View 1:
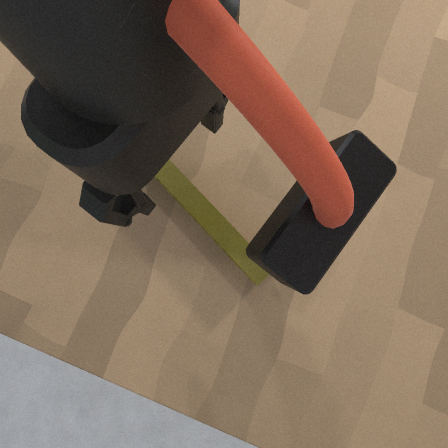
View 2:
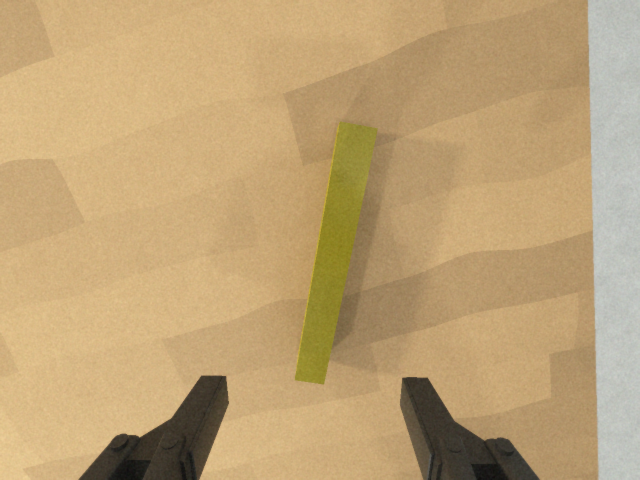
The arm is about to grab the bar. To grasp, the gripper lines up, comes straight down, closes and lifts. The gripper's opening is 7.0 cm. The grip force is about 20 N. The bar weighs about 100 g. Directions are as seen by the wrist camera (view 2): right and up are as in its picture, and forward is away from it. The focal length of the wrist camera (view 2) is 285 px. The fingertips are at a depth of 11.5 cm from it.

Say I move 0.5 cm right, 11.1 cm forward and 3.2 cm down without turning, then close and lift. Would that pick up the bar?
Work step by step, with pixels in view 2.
Open fingertips: [279, 356] and [367, 357]
Their height above the table: 0.5 cm
Way in: clear.
The fingers overlap it by 2.5 cm from their tips.
Width at the pads: 2.2 cm
Once gripped, the pads press on it head-on.
Weight: about 100 g
Center of mass: [330, 262], 8.5 cm horizontally from the middle of where it's gripped
The pads can hold that.
Answer: Yes.

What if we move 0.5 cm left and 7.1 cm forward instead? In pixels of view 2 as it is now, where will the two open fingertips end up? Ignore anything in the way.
[255, 332] and [362, 333]

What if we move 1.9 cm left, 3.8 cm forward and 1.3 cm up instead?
[215, 328] and [345, 329]

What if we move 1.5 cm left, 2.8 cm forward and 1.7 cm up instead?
[215, 326] and [354, 327]

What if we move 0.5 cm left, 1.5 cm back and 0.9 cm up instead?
[200, 385] and [399, 386]
